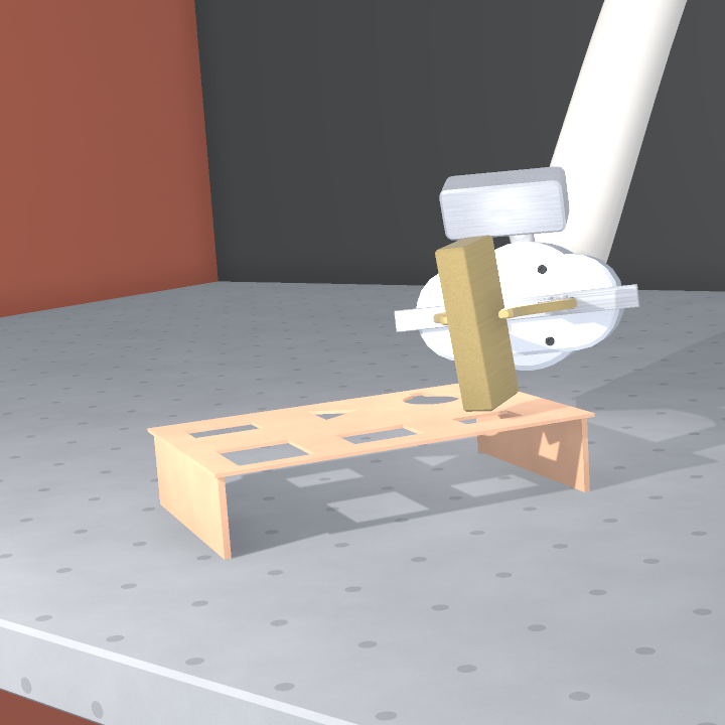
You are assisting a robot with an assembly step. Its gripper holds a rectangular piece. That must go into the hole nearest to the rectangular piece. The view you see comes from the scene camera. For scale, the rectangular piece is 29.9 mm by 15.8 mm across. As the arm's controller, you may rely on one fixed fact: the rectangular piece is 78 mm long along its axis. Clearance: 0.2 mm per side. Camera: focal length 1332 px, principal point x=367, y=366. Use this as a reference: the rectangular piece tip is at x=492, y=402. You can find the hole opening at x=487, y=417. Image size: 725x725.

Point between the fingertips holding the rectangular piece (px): x=475, y=317
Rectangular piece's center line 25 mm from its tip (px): x=483, y=352
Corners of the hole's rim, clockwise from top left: x=451, y=418, x=506, y=410, x=523, y=415, x=466, y=424
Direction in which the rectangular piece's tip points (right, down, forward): [0.19, 0.96, 0.21]
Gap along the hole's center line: 6.7 mm
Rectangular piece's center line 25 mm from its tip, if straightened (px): x=489, y=350
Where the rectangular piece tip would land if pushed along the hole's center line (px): x=492, y=416

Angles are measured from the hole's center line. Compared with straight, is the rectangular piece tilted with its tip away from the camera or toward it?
It's tilted with its tip away from the camera.

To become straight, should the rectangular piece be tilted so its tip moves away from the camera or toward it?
It should be tilted so its tip moves toward the camera.

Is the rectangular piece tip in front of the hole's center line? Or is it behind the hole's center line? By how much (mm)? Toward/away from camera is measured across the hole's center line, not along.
Can't tell exactly from this view: probably between 6.0 mm in front and 4.0 mm behind. I'd look again from closer, or from another side.

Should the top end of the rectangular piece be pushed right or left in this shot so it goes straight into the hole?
Right.

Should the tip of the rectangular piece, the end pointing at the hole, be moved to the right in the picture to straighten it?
No

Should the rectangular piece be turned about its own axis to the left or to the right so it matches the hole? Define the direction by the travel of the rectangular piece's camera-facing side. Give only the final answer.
Left

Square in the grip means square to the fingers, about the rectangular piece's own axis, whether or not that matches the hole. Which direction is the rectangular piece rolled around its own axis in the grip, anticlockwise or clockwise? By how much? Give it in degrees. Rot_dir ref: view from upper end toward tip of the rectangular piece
17° clockwise
